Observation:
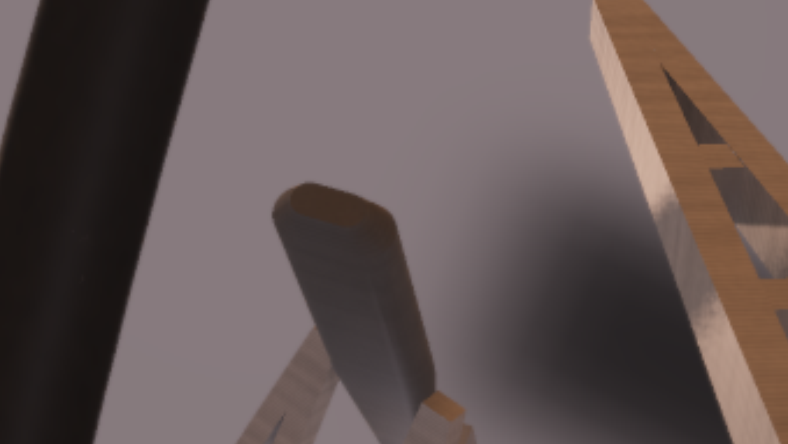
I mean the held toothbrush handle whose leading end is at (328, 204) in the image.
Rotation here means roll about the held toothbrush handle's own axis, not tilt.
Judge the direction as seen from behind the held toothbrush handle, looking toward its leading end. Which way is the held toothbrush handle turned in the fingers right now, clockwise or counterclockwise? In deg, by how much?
clockwise, 15.8°
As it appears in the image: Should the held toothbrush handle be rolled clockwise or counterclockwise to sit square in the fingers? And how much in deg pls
clockwise, 15.8°
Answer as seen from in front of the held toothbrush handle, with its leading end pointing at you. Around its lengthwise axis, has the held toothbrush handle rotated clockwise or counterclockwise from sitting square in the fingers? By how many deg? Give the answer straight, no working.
counterclockwise, 15.8°
